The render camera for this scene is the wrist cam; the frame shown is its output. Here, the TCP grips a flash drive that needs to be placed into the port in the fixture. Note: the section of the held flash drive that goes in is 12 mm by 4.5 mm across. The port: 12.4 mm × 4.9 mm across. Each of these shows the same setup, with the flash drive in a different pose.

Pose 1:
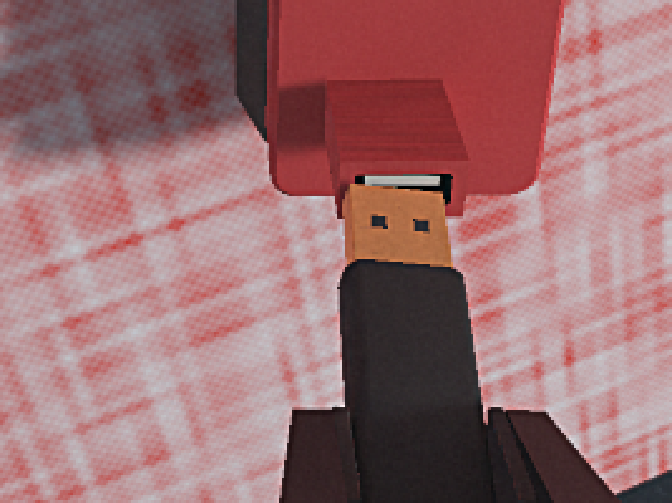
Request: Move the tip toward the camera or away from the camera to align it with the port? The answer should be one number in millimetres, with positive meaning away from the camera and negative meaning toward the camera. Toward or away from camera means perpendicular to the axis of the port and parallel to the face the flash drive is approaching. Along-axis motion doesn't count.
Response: 0.8
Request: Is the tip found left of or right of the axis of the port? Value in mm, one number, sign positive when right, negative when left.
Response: -1.5
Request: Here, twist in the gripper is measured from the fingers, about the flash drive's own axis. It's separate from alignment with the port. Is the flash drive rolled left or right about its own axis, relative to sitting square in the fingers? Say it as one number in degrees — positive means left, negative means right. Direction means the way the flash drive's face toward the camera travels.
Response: -8
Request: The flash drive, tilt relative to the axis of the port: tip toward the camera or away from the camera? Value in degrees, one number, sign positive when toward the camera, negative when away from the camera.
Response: 16
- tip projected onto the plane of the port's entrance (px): (389, 188)
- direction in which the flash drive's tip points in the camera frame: [0.00, -0.70, 0.71]

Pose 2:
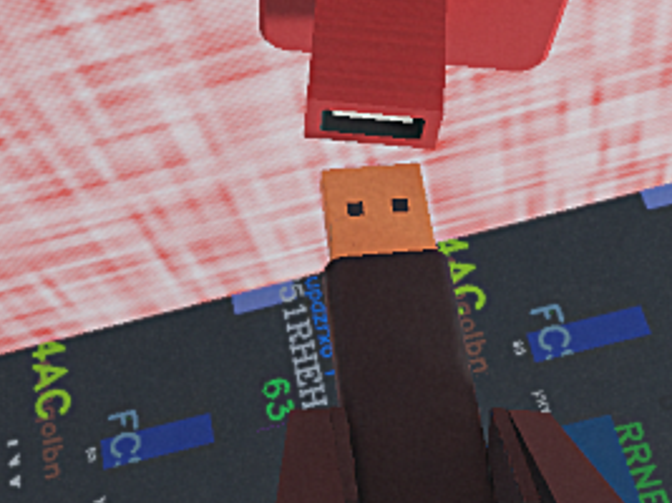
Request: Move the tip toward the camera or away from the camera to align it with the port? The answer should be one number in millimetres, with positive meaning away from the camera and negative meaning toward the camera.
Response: -4.3
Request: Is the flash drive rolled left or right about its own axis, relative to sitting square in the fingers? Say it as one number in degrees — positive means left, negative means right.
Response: 0
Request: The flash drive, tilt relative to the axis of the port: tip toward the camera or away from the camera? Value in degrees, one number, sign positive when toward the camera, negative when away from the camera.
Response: 1
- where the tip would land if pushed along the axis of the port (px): (370, 143)
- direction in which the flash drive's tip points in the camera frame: [-0.10, -0.81, 0.57]

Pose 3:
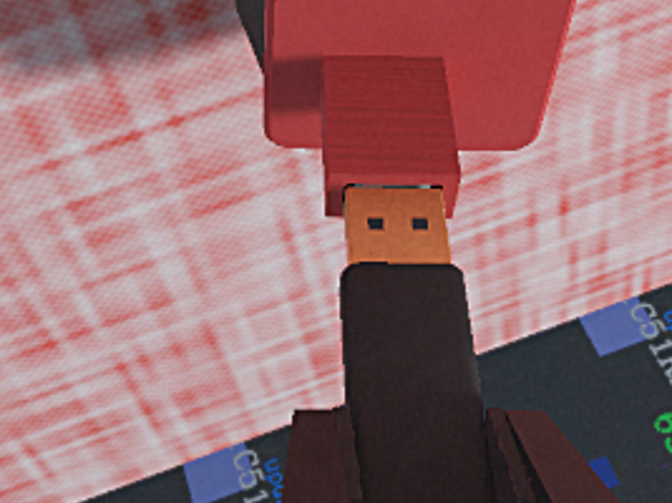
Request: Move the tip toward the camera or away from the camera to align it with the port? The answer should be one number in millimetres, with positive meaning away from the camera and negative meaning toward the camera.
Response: 0.0
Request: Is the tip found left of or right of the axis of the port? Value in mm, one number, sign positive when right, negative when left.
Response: 0.0
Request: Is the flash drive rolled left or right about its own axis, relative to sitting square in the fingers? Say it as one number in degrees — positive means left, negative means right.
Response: 0
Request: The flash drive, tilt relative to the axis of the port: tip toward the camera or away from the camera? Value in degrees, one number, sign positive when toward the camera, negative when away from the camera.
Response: 0
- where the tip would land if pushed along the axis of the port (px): (392, 196)
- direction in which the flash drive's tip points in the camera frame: [0.00, -0.70, 0.71]

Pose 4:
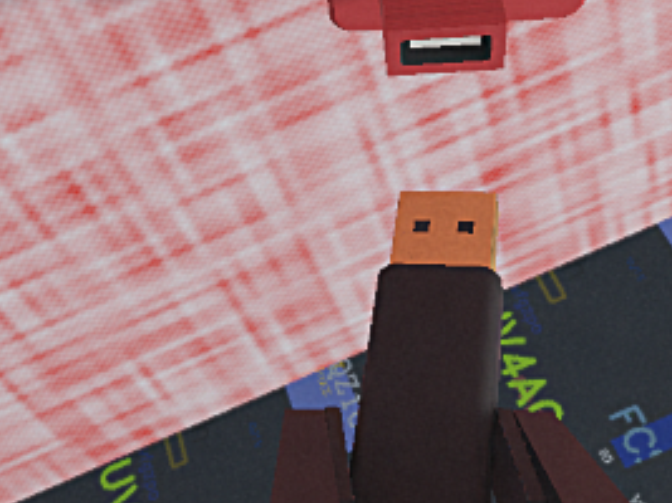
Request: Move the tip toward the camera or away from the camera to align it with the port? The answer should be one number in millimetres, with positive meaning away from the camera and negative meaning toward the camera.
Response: -2.7
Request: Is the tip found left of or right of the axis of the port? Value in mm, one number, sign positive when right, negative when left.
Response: -2.5
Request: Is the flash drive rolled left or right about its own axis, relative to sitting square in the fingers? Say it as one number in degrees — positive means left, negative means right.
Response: 14
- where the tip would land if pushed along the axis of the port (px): (430, 67)
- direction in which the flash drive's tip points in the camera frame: [0.19, -0.69, 0.70]

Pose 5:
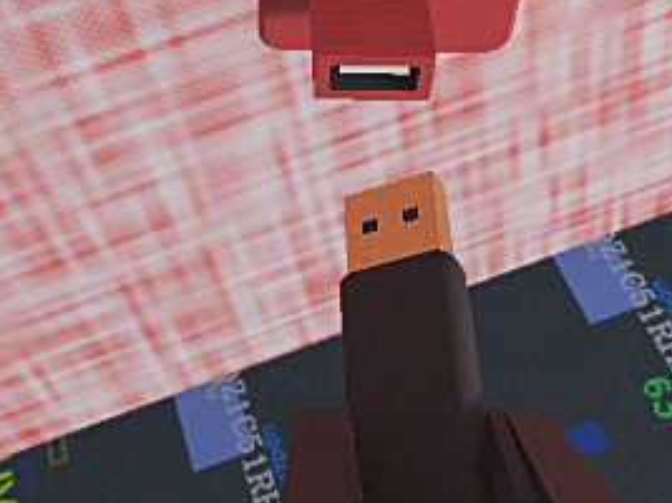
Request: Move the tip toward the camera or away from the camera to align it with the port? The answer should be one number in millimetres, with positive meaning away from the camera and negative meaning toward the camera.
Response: 1.4
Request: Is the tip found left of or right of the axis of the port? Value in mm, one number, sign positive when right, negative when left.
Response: 1.1
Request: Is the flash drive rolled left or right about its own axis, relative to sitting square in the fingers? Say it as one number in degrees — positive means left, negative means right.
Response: 29
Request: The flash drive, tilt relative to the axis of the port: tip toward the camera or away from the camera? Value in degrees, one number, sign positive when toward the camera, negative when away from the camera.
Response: 2
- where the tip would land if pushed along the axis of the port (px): (381, 71)
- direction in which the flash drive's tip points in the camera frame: [0.00, -0.73, 0.68]
